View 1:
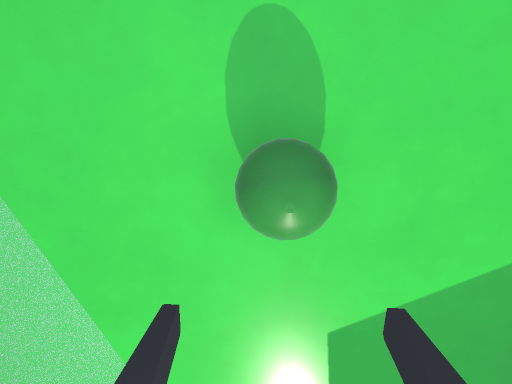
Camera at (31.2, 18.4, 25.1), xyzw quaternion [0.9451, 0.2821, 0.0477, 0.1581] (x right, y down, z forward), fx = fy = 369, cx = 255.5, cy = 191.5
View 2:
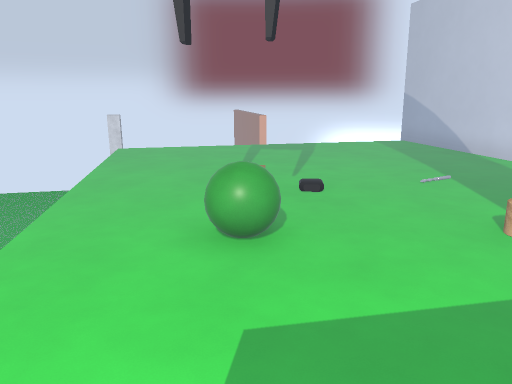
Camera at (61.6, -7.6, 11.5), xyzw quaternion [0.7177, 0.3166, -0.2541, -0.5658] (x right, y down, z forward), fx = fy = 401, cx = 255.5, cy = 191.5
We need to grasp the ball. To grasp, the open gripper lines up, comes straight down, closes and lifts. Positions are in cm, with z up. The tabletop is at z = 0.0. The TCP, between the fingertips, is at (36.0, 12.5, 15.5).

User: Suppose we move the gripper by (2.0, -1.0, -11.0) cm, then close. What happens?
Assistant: It slips out of the fingers as they lift.

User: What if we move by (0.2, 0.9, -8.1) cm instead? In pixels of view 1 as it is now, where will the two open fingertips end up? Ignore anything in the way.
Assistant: (222, 205) and (347, 208)

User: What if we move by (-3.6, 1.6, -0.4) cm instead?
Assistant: (102, 215) and (320, 219)

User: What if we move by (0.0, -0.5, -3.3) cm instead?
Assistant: (189, 273) and (349, 276)

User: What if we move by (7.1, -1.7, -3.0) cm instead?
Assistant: (317, 374) and (463, 376)
